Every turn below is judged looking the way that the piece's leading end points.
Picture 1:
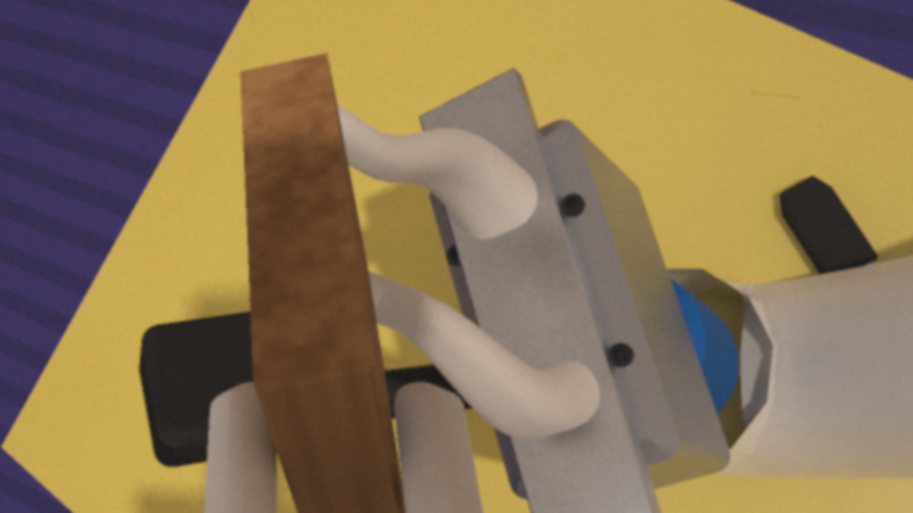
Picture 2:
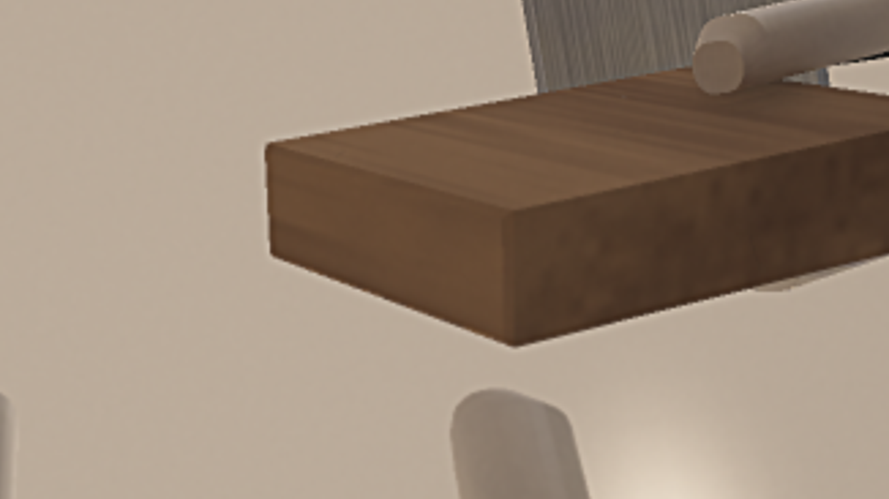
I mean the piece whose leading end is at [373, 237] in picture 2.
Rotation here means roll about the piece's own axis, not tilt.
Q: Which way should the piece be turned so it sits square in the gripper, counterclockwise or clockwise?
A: Clockwise
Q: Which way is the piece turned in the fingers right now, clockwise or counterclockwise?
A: Counterclockwise
